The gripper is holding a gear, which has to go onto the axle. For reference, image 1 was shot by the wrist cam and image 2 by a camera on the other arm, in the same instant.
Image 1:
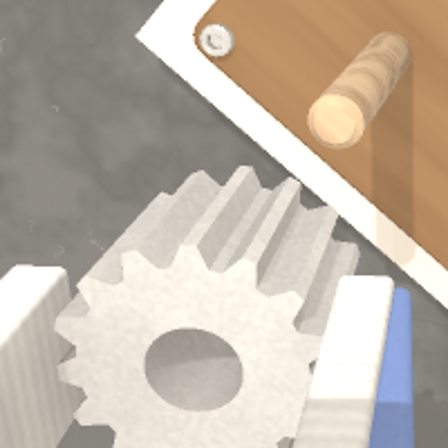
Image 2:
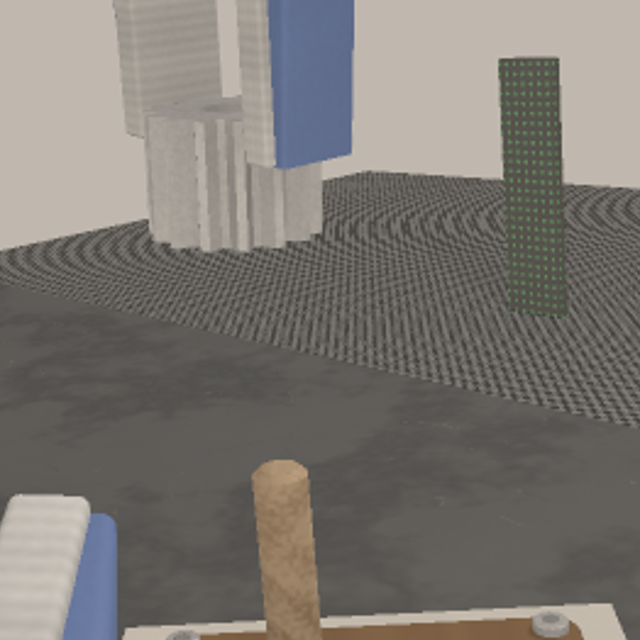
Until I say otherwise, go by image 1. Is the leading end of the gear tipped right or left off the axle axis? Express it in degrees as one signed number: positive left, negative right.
5
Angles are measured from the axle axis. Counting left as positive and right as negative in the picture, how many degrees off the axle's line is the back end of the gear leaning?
-5°
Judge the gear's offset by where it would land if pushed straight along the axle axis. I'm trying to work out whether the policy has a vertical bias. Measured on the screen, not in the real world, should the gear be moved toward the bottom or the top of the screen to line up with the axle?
Top
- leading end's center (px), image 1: [247, 272]
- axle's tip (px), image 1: [333, 124]
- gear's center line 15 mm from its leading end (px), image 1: [205, 349]
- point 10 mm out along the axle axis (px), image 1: [316, 147]
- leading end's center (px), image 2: [236, 229]
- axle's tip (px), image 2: [279, 466]
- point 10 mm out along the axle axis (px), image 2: [273, 407]
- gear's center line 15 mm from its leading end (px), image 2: [232, 130]
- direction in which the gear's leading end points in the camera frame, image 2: [0.03, 0.96, 0.29]
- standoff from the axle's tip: 39 mm
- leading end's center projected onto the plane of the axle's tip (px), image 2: [259, 474]
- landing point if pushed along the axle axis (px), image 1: [335, 149]
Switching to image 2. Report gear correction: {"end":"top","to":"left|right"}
{"end":"top","to":"left"}
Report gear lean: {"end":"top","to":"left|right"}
{"end":"top","to":"right"}
